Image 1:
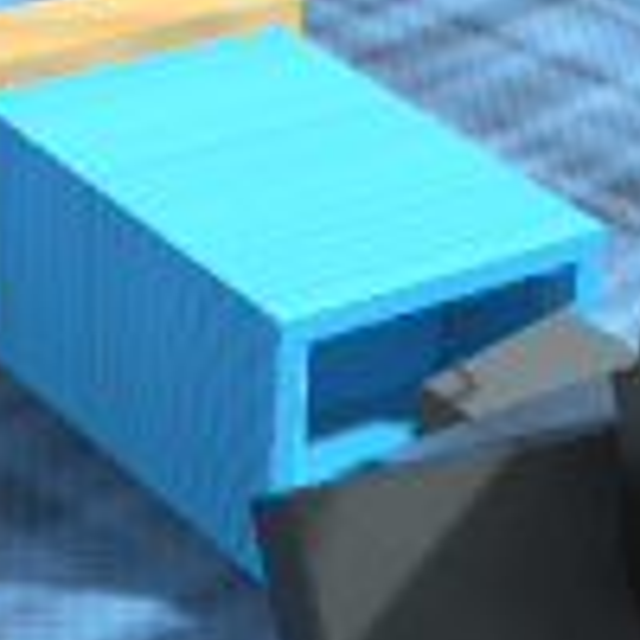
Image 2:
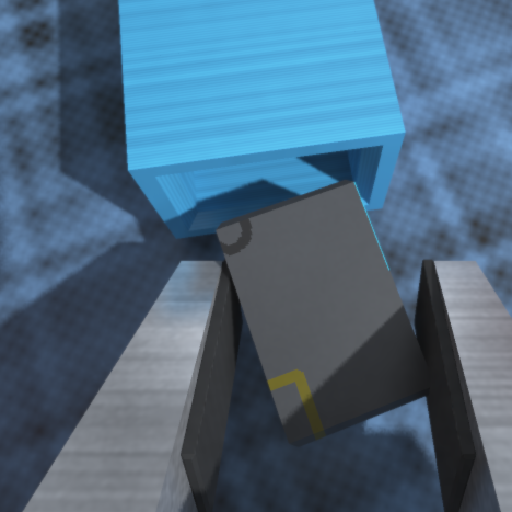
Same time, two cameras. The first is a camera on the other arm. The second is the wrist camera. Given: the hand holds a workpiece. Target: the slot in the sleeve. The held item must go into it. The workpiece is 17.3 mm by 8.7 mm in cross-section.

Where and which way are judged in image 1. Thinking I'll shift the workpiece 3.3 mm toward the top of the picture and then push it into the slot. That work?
Not yet. That move goes the wrong way. Swing the workpiece's back end 13.8 deg nearer to the camera, pivoting on its tip. Shift the workpiece 3.3 mm toward the bottom of the picture. Then slide it straight in.
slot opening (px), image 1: [435, 405]
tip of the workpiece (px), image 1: [479, 383]
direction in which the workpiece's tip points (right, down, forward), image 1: [-0.72, -0.57, 0.39]
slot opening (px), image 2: [275, 192]
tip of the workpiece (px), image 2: [284, 208]
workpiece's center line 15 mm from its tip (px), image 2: [326, 321]
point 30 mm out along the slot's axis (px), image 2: [310, 426]
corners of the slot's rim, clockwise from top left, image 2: [175, 181], [366, 154], [357, 201], [199, 224]
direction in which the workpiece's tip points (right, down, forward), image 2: [-0.35, -0.92, 0.17]
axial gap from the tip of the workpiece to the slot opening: 3.9 mm
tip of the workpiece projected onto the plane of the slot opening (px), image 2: [280, 179]
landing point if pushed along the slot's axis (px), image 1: [448, 361]
